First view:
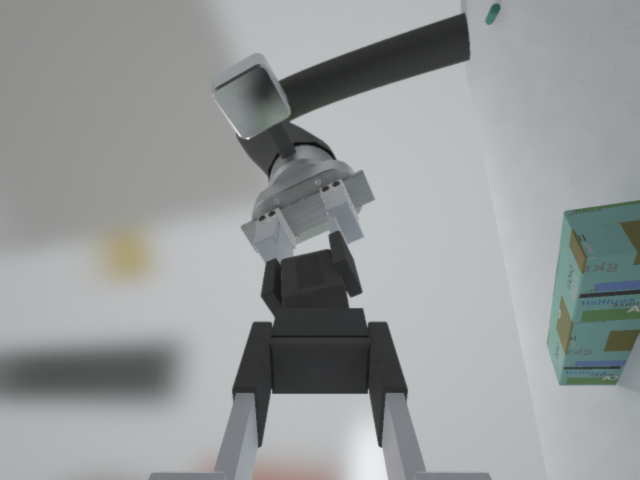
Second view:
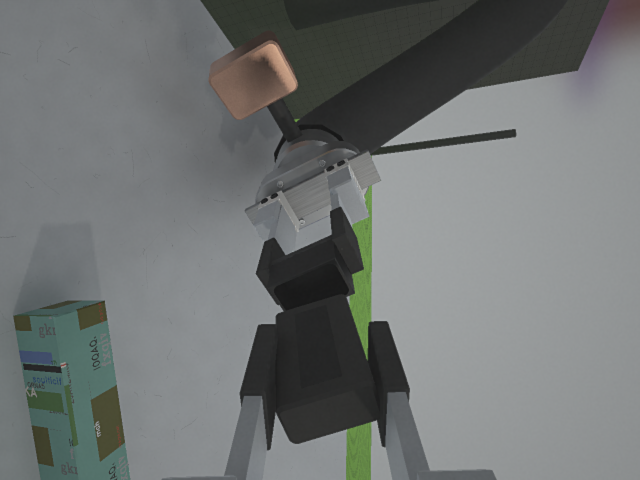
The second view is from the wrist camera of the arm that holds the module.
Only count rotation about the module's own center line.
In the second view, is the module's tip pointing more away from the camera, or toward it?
Away

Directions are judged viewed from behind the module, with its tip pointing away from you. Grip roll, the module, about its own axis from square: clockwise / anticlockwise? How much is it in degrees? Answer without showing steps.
14 degrees anticlockwise

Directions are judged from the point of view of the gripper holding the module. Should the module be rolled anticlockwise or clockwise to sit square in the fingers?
Clockwise
